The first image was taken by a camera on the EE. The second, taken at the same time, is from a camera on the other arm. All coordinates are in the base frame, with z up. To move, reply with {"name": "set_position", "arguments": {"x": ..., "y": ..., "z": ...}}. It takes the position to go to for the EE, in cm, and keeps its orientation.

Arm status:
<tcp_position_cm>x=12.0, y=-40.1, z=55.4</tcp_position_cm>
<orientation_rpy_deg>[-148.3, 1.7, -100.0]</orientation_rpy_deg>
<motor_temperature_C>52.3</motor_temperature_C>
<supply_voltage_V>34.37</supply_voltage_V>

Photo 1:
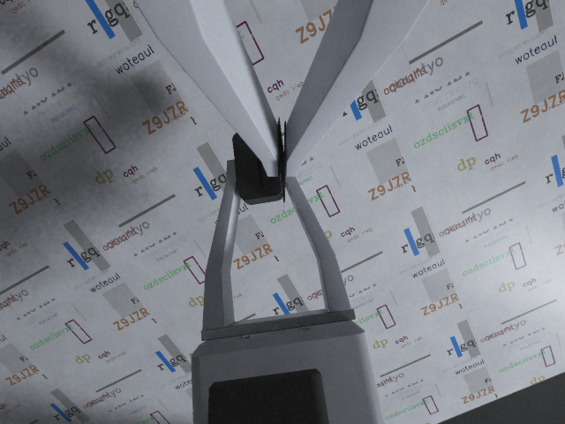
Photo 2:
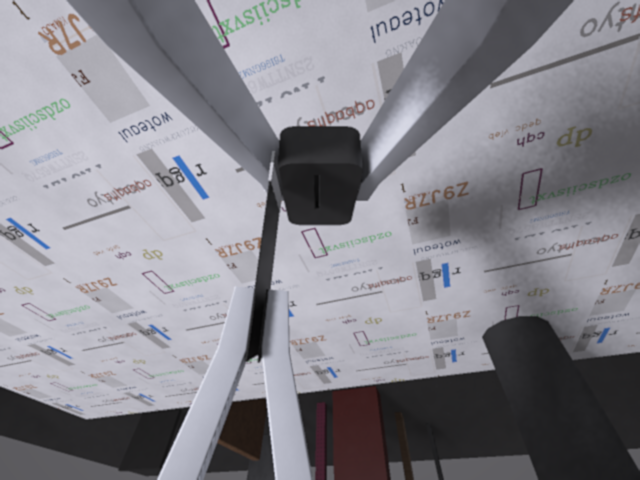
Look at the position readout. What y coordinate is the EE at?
-40.1
